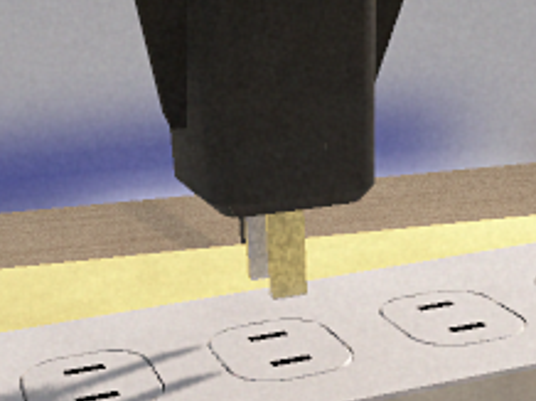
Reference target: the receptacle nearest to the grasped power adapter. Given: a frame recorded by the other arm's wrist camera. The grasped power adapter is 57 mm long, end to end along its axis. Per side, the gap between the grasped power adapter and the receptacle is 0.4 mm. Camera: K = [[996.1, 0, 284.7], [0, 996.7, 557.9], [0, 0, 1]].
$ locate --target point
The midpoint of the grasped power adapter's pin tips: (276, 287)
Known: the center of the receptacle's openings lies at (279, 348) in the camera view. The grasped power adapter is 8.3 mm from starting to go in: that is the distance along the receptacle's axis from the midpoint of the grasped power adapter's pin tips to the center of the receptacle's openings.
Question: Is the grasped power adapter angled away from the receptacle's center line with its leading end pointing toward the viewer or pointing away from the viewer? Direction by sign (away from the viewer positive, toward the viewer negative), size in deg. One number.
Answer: -1

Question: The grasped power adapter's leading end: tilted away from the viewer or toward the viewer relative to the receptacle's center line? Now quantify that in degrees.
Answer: Toward, 1 deg
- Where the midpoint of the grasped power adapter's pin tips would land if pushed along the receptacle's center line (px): (279, 331)
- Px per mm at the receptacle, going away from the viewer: 2.1
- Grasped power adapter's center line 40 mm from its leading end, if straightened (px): (261, 35)
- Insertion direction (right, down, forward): [0.06, 0.83, 0.55]

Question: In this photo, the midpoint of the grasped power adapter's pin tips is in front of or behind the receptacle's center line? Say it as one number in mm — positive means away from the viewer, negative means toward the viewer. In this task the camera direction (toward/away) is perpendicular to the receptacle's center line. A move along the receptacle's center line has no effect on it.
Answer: +7.9
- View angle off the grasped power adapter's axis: 73 deg
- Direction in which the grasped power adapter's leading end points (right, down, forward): [0.05, 0.85, 0.53]

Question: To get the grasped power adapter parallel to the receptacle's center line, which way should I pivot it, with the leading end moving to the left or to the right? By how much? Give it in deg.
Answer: Right, 1 deg

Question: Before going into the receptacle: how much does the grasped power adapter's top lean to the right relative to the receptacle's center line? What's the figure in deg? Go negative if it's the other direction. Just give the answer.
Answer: +1
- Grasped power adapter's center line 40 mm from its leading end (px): (263, 34)
